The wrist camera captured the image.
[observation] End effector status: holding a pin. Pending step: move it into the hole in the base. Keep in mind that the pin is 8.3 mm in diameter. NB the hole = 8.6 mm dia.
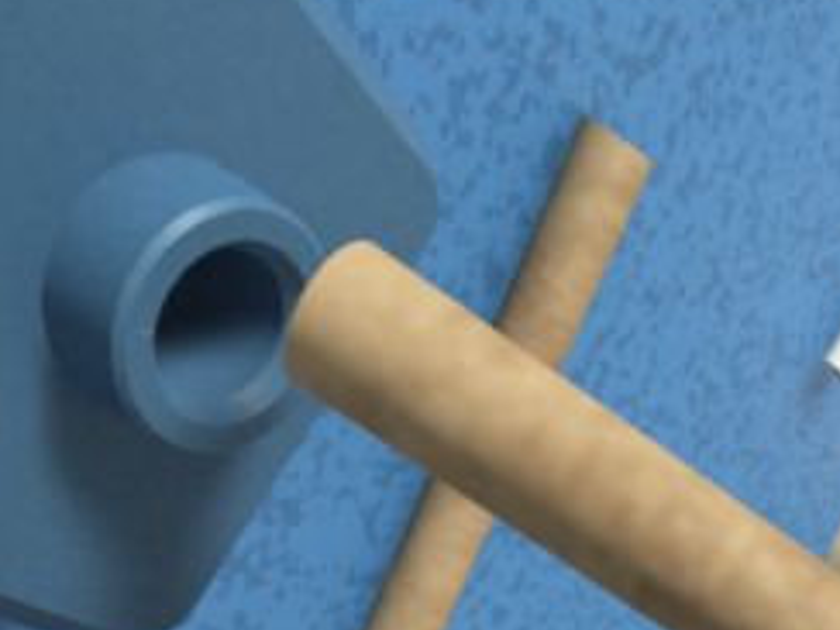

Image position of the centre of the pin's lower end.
(334, 314)
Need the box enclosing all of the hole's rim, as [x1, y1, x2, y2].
[168, 258, 297, 409]
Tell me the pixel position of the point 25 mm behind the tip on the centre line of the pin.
(748, 598)
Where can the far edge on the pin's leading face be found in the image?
(361, 334)
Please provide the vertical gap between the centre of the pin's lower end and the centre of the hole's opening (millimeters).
6.1 mm
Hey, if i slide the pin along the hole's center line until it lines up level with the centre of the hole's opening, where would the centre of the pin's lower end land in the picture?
(237, 251)
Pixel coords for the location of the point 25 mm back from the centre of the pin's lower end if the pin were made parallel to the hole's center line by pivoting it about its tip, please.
(732, 574)
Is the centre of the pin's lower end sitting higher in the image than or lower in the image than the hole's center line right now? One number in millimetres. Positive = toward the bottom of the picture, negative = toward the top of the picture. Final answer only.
-3.8
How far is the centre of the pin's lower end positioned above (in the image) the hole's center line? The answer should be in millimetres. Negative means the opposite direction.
+3.8
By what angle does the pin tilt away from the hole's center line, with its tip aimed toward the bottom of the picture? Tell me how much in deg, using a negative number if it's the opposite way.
-1.1
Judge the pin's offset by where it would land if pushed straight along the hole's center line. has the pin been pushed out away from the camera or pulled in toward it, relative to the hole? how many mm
pulled in toward the camera, 2.7 mm
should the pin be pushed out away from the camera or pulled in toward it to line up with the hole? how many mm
pushed out away from the camera, 2.7 mm
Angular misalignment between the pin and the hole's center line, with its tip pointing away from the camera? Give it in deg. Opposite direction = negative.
-15.1
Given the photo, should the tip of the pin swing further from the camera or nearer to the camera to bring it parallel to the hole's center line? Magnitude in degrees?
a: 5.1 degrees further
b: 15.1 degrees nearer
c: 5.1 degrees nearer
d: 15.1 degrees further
d
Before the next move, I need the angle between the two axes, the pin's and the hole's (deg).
15.1 degrees
